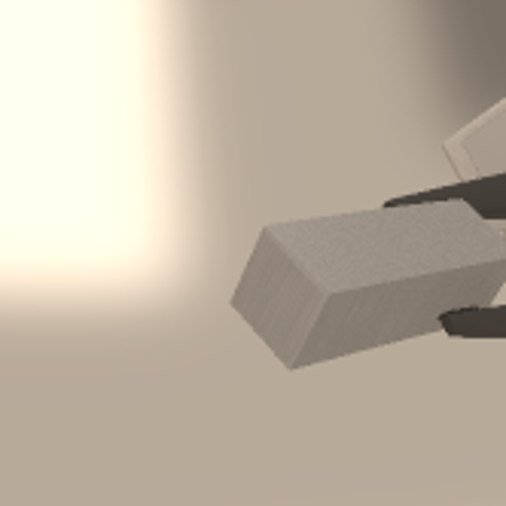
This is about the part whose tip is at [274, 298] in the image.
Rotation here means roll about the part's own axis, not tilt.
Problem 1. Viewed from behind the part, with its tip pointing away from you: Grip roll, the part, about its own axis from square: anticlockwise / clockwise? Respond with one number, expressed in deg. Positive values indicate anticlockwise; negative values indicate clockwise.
-21

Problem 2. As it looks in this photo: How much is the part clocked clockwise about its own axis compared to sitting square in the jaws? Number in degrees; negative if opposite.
-21

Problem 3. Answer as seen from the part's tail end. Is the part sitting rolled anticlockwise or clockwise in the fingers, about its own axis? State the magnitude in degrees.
clockwise, 21 degrees

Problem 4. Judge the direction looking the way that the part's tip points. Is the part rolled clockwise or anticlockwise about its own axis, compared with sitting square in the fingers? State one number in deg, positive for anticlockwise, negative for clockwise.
-21
